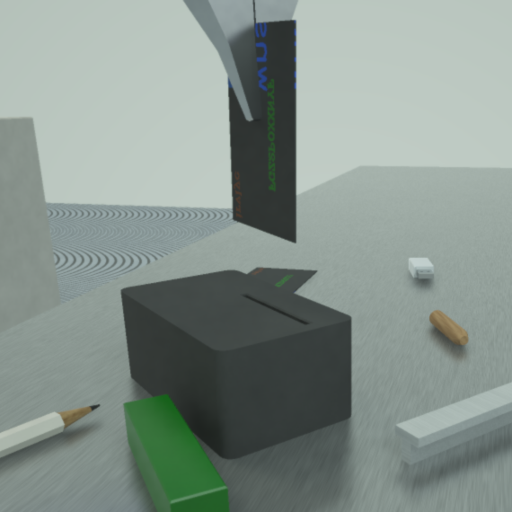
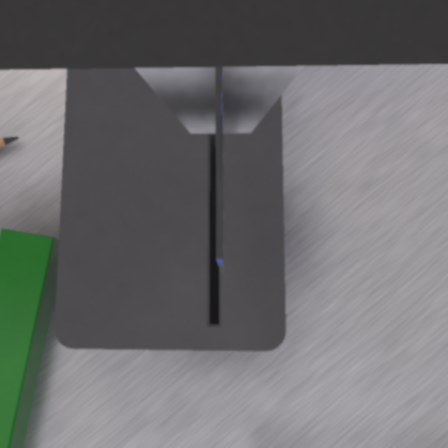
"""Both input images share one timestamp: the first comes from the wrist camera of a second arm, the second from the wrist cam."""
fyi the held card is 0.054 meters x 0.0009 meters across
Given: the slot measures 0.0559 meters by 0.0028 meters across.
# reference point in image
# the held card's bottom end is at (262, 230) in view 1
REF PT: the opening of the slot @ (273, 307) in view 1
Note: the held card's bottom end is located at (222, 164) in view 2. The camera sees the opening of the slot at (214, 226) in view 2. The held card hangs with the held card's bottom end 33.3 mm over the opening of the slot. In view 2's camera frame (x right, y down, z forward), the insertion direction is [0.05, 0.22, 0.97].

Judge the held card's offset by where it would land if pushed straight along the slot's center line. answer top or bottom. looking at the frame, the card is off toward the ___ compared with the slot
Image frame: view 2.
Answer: top

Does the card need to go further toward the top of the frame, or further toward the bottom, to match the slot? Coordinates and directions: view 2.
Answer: Further toward the bottom

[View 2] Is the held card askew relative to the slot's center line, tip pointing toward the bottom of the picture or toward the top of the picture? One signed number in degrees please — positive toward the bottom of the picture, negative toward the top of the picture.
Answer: -2.8

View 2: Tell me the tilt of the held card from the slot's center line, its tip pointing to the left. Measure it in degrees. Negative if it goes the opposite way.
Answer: 0.0
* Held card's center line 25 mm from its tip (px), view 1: (261, 175)
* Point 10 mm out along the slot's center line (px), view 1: (273, 286)
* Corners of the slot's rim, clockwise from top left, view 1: (241, 294), (246, 293), (311, 322), (305, 324)
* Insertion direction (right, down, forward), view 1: [0.01, 0.95, 0.33]
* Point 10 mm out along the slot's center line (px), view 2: (213, 222)
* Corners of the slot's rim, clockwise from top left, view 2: (210, 134), (219, 134), (219, 324), (209, 324)
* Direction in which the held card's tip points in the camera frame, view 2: [0.05, 0.17, 0.98]
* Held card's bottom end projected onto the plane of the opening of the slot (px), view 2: (222, 188)
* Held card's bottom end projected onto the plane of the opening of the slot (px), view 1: (265, 301)
